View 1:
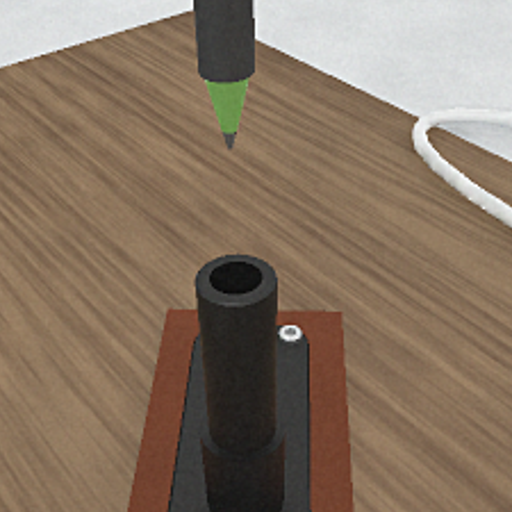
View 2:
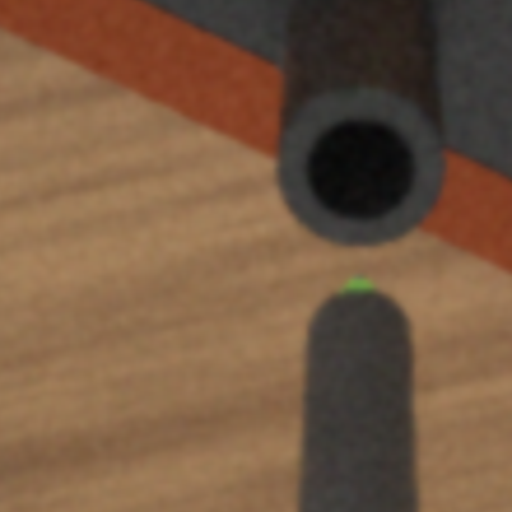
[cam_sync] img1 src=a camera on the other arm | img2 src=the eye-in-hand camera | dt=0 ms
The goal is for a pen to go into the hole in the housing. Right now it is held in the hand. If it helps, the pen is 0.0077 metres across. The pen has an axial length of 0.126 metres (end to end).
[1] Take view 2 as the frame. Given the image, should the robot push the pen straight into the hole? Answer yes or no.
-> Yes. It's lined up and straight, so push it straight in.
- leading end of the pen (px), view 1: (230, 147)
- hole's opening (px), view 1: (235, 277)
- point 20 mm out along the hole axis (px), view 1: (231, 172)
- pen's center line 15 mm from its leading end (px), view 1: (225, 42)
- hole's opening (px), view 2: (360, 169)
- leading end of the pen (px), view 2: (360, 278)
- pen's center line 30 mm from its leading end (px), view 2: (358, 448)
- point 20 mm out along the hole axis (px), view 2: (360, 258)
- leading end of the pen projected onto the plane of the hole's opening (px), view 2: (360, 169)
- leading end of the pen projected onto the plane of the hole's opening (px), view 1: (235, 277)
